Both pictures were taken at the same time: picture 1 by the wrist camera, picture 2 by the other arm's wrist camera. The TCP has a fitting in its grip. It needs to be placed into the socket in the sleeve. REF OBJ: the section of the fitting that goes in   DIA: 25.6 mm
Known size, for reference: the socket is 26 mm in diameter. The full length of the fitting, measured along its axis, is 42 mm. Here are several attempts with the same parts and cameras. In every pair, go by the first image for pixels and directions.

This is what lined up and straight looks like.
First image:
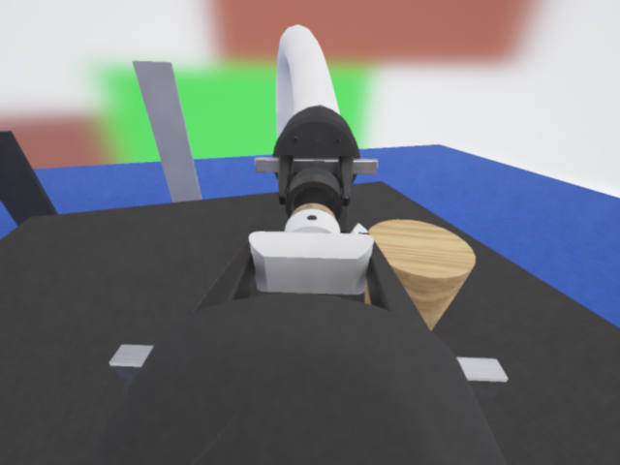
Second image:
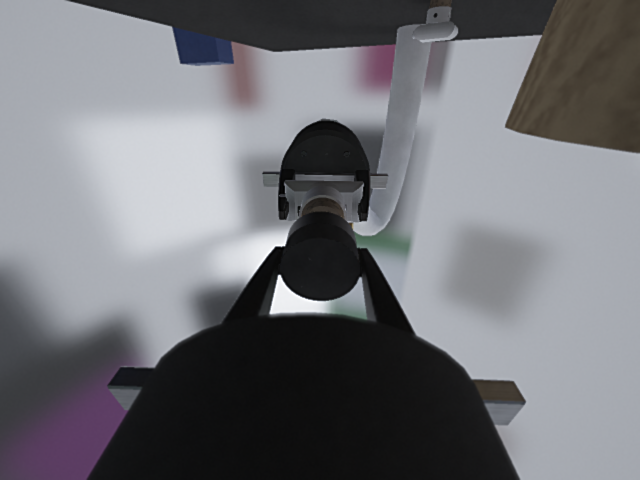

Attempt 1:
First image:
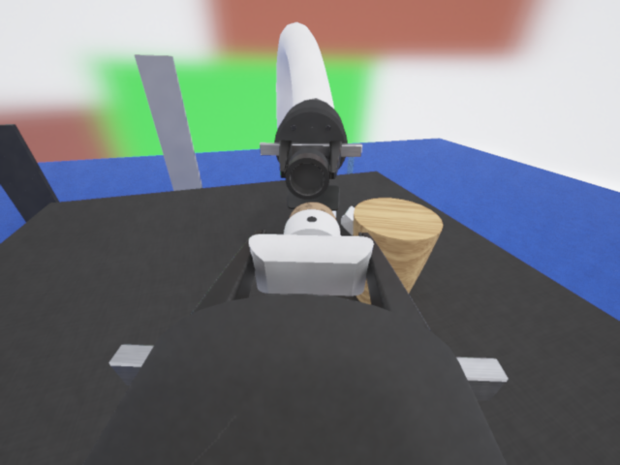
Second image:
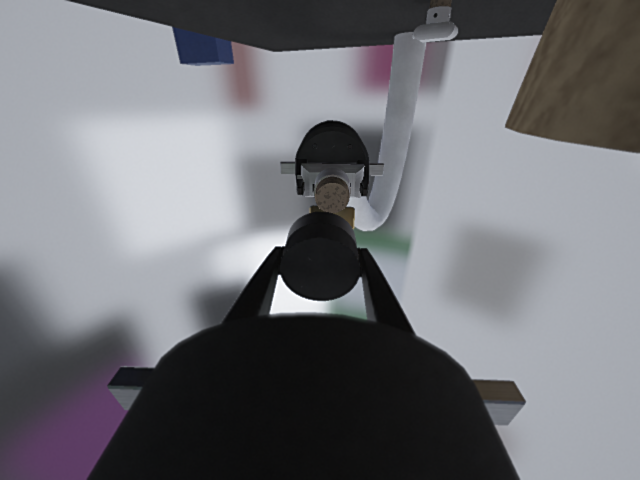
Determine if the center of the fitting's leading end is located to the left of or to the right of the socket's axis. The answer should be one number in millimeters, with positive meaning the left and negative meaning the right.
-6

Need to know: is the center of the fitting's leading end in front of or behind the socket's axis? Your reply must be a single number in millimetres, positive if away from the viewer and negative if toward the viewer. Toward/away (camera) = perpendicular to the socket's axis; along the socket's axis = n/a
-5
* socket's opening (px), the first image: (307, 179)
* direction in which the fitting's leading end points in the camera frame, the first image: [0.03, -0.61, 0.79]
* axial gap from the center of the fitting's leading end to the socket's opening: 67 mm
